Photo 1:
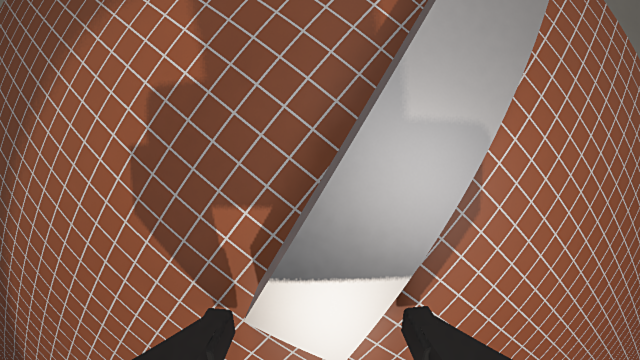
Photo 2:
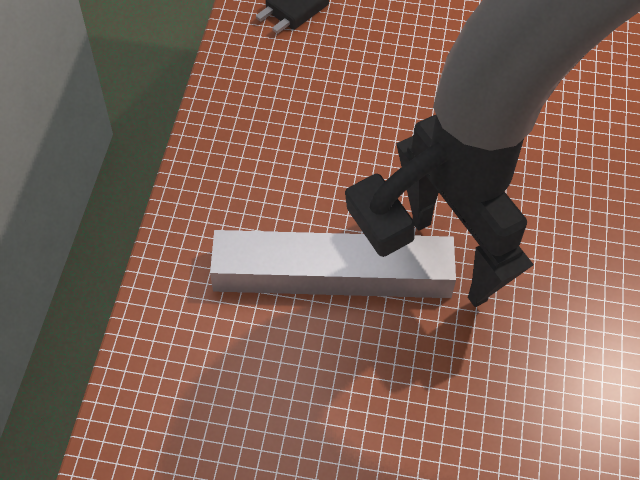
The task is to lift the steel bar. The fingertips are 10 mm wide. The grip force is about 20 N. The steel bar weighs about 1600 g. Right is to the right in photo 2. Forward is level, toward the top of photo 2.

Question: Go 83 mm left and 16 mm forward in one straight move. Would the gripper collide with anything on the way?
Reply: Yes
